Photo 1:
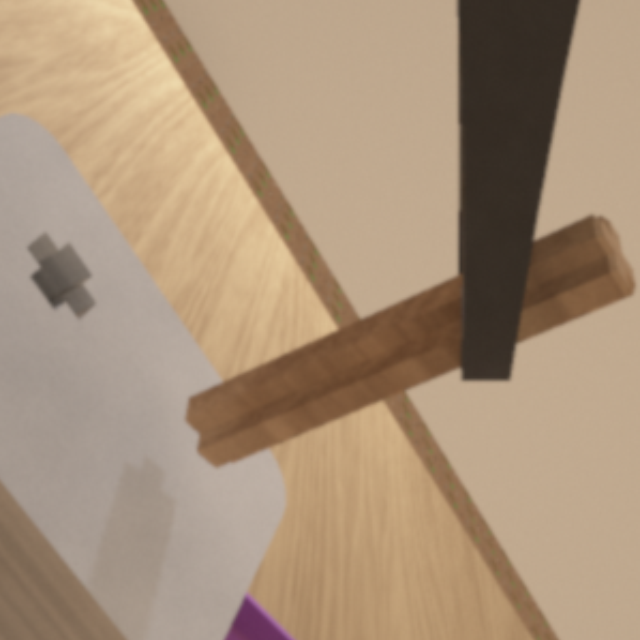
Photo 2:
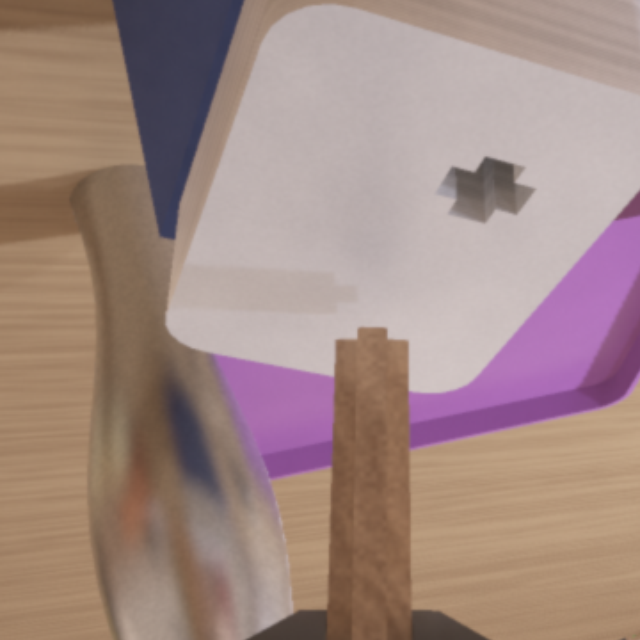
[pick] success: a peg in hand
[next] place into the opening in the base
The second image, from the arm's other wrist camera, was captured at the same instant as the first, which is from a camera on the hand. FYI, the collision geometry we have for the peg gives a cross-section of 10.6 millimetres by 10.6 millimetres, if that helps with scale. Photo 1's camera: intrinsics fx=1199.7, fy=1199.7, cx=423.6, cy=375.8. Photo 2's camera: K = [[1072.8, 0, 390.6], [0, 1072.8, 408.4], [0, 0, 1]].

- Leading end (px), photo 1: (207, 432)
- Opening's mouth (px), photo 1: (62, 275)
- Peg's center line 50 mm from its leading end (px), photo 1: (523, 294)
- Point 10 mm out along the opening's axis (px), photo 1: (117, 247)
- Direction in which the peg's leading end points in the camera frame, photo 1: [-0.85, 0.36, 0.37]
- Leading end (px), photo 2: (372, 344)
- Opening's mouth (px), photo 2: (485, 191)
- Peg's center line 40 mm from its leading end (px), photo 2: (369, 605)
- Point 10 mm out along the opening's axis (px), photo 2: (488, 252)
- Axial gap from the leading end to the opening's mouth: 8.6 mm
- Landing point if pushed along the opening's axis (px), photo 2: (372, 296)
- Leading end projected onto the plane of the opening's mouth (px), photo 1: (160, 453)
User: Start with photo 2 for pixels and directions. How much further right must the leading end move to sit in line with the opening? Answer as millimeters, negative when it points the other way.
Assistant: 16.2
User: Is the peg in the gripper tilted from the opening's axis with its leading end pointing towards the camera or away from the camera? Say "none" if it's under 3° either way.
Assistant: none
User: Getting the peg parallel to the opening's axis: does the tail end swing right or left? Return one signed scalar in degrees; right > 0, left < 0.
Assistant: 0
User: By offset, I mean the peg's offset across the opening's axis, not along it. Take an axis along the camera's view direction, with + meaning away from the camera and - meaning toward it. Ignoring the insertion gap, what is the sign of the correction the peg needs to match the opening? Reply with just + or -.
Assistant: -
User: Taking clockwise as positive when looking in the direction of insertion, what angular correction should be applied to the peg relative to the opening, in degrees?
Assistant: 20°
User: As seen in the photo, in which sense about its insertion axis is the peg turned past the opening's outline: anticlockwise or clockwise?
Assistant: anticlockwise
